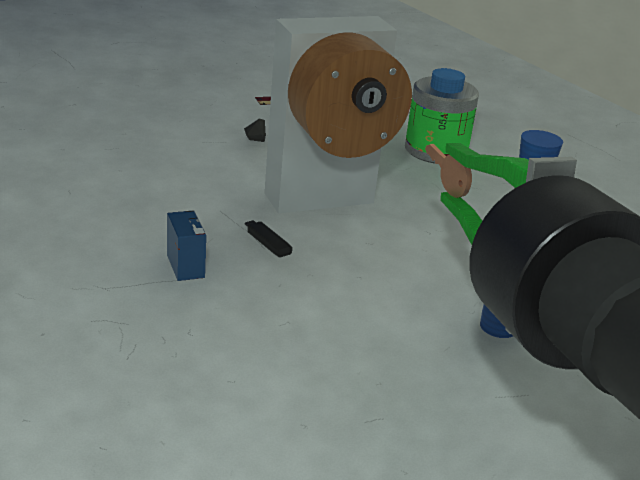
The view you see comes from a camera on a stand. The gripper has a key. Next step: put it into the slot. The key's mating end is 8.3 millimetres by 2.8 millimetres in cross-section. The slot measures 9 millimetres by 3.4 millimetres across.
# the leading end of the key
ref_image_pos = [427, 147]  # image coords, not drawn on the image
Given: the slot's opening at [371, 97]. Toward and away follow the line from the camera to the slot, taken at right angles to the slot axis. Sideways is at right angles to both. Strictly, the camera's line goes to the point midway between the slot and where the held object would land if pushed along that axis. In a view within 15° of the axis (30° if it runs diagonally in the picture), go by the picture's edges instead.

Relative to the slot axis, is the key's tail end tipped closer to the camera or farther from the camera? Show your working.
Leading end at [427, 147]
30 mm back along its center line: [455, 174]
If it were straight, that would be at [450, 168]
The difference has a component of 8.0 px farther from the camera
At about 1.3 px/mm, that's 8.0 / 1.3 = 6.2 mm
Its tail end leans asin(6.2 / 30) = 12° that way, so its leading end points closer to the camera
Answer: farther
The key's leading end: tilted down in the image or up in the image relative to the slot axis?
up
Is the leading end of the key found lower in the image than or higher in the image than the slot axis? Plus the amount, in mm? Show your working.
Leading end at [427, 147], slot at [371, 97]
Gap along the axis ≈ 80.0 mm
Pushed straight in, it lands at [373, 97]
Its miss has a component of 1.8 px up in the image
Scale that way ≈ 1.49 px/mm
Offset = 1.8 / 1.49 = 1.2 mm
Answer: higher, 1.2 mm
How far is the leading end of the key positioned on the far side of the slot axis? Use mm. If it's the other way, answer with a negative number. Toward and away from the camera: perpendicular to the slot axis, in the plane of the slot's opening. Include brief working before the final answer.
Leading end at [427, 147], slot at [371, 97]
Gap along the axis ≈ 80.0 mm
Pushed straight in, it lands at [373, 97]
Its miss has a component of 1.6 px farther from the camera
Scale that way ≈ 1.23 px/mm
Offset = 1.6 / 1.23 = 1.3 mm
Answer: 1.3
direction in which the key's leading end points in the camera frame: [-0.47, -0.61, 0.64]
